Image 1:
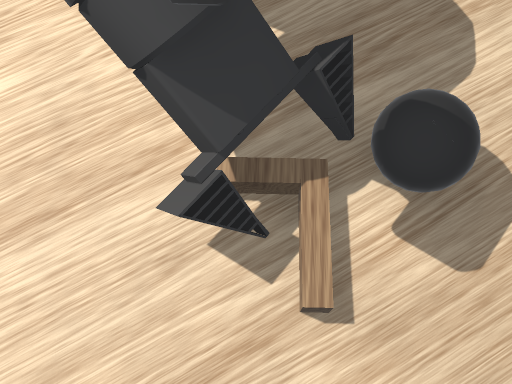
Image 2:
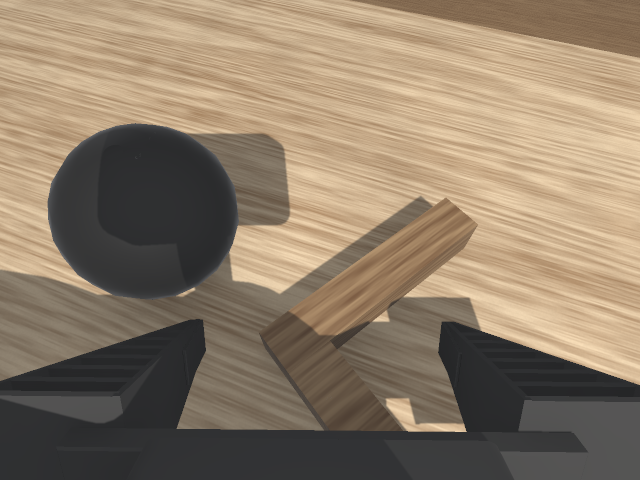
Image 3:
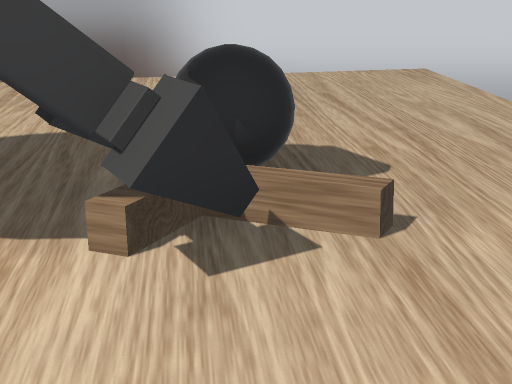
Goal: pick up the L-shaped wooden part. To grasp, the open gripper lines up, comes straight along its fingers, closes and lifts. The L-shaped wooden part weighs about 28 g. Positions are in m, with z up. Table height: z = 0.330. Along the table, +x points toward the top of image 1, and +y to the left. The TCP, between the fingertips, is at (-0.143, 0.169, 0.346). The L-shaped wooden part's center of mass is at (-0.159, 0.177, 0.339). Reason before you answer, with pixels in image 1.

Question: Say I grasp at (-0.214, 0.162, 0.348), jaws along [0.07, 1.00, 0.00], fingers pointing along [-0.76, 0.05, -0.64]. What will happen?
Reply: Open fingertips: (252, 294) and (397, 303)
Their height above the table: 0.018 m
Way in: clear.
The fingers overlap it by 0.008 m from their tips.
Width at the pads: 0.017 m
Once gripped, the pads press on it about 5° from head-on.
Weight: about 28 g
Center of mass: (293, 211)
The pads can hold that.
Answer: It's held firmly, and lifts cleanly.
